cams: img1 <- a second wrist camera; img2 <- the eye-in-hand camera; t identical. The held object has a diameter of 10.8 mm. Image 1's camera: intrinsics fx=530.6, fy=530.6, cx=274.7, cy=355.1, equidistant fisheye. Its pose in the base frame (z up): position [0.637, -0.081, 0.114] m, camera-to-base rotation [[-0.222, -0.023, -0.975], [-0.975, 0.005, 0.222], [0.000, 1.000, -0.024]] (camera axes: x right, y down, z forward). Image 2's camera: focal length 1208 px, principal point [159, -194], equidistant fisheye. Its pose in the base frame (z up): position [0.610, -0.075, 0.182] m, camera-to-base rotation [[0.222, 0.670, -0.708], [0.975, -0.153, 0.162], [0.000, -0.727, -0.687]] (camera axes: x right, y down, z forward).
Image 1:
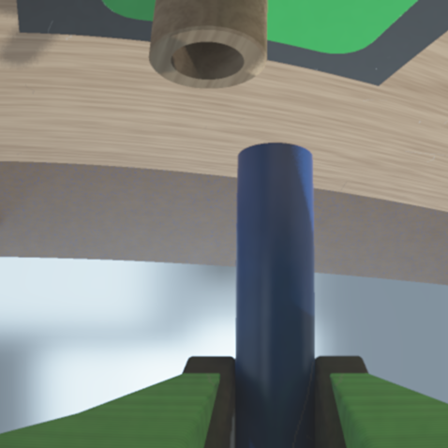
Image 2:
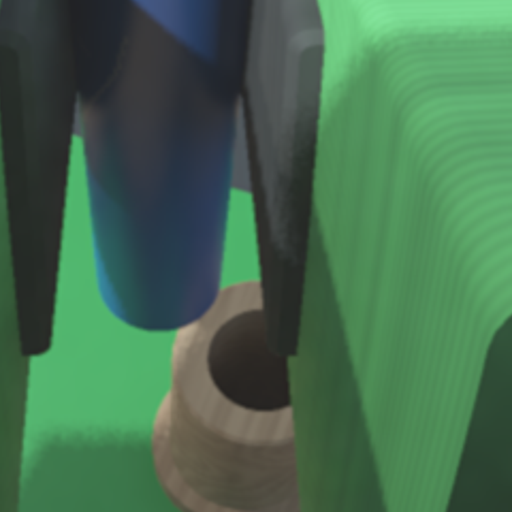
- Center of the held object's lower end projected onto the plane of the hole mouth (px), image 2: [159, 339]
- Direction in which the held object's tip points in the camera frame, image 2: [0.00, 0.73, 0.69]
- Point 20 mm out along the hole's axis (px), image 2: [281, 276]
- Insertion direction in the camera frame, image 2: [0.00, 0.73, 0.69]
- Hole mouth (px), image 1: [207, 61]
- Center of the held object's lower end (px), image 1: [275, 157]
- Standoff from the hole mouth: 15 mm
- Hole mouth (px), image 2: [264, 359]
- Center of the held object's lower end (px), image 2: [159, 275]
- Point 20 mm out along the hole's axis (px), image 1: [201, 182]
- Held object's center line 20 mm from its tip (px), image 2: [159, 163]
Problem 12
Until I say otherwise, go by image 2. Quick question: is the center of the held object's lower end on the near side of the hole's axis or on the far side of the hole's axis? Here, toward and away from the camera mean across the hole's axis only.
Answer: Far side
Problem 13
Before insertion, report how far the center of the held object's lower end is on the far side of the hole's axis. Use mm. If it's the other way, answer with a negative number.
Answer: +1
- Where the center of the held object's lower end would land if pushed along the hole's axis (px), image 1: [275, 68]
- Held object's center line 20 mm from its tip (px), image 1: [275, 293]
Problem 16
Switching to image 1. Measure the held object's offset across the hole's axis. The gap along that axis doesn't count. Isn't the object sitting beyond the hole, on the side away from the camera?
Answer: Yes
